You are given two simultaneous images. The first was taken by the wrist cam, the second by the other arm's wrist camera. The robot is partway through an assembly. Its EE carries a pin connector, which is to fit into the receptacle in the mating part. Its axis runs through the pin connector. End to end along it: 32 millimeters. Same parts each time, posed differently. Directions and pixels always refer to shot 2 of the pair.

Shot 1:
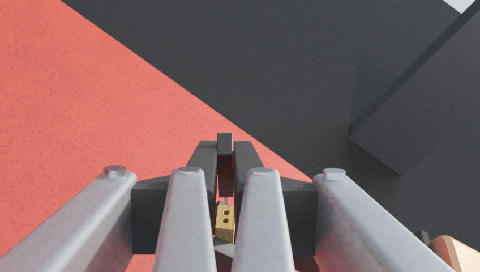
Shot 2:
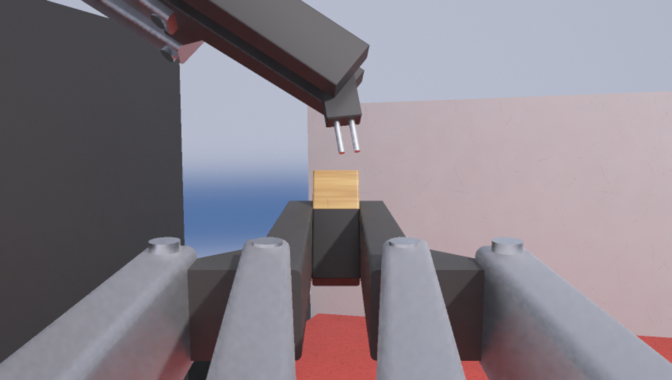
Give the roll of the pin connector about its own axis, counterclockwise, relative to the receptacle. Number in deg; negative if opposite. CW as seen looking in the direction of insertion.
4

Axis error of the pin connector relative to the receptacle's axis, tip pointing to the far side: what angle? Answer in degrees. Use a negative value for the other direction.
-1

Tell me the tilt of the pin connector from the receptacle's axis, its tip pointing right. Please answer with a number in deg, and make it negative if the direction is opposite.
9

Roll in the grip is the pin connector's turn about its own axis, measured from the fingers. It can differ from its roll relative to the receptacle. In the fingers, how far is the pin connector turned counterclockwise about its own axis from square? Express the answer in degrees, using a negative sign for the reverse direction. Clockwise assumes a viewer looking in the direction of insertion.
0

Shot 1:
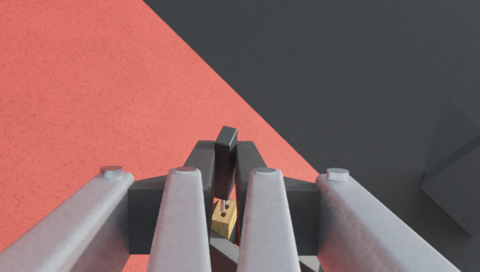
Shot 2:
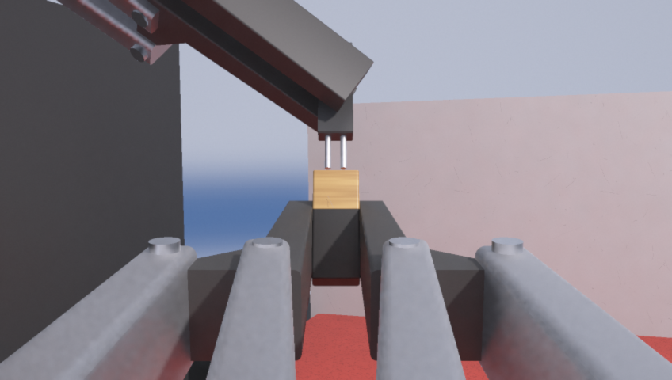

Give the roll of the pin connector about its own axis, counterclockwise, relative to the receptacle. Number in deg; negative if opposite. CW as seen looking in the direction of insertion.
0

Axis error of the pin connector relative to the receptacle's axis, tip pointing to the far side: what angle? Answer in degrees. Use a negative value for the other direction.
0

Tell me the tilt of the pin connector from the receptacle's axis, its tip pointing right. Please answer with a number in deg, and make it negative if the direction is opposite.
0

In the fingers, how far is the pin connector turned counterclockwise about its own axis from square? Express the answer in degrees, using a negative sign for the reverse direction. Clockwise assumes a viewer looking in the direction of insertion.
-17

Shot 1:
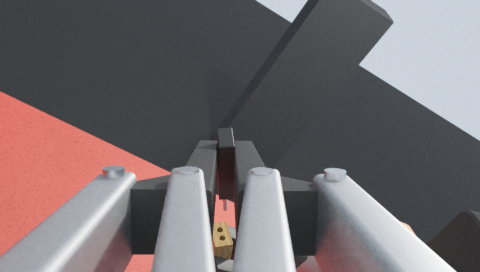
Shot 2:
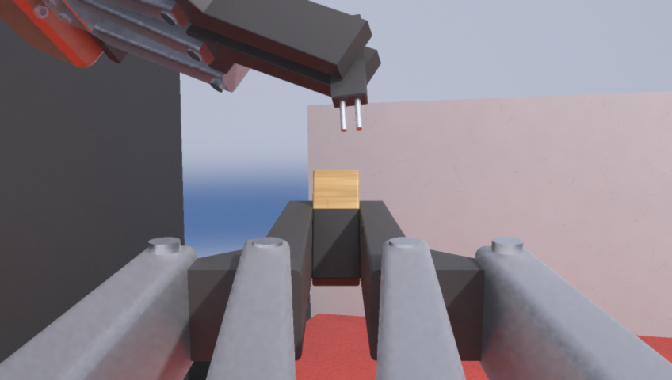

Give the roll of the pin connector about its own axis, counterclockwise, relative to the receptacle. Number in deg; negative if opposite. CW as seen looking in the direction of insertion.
-9

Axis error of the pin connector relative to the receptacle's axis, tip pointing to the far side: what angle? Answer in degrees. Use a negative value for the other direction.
-6

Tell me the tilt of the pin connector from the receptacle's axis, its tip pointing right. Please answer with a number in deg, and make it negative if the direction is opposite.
2

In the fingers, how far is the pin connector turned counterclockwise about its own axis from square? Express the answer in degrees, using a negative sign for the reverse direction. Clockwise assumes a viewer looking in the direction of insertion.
6

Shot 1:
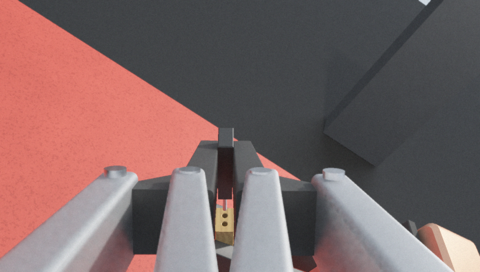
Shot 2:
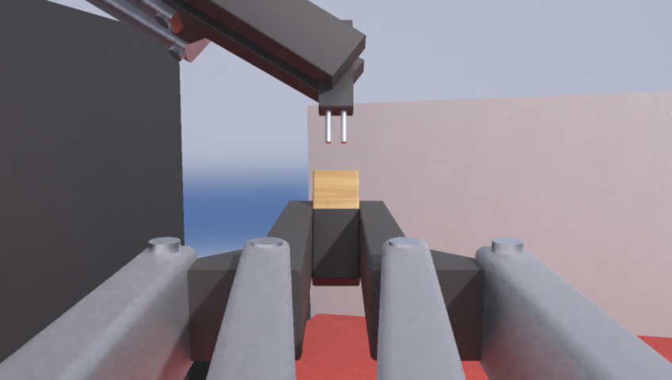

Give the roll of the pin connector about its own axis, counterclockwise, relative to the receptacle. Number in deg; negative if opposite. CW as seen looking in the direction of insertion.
0

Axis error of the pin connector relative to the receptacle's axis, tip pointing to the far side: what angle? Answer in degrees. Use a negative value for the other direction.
0

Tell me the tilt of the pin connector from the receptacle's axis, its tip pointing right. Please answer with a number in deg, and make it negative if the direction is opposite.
0

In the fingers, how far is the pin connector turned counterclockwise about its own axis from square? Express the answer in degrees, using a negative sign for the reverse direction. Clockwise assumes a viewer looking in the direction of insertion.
0

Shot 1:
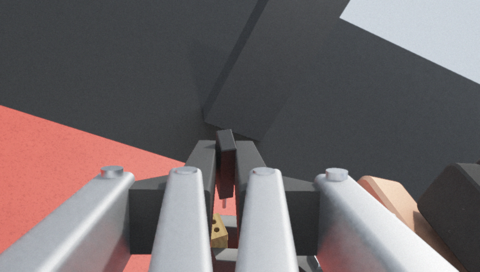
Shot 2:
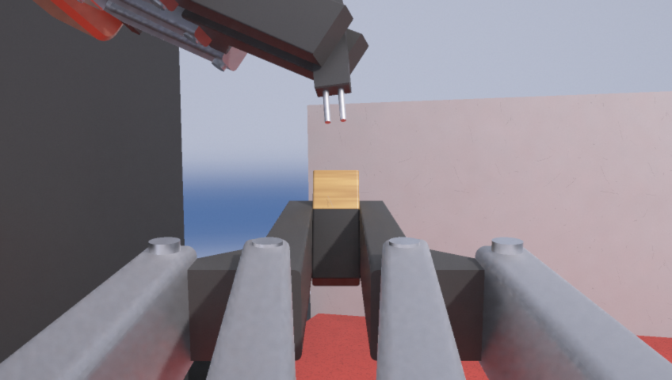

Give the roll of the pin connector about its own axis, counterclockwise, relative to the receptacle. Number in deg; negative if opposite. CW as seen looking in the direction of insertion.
-8

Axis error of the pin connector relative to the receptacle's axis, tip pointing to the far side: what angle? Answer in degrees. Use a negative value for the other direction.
0

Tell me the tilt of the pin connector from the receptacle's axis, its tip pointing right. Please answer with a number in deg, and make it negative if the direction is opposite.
4

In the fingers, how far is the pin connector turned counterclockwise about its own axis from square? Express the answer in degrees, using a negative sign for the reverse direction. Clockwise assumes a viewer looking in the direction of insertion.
12
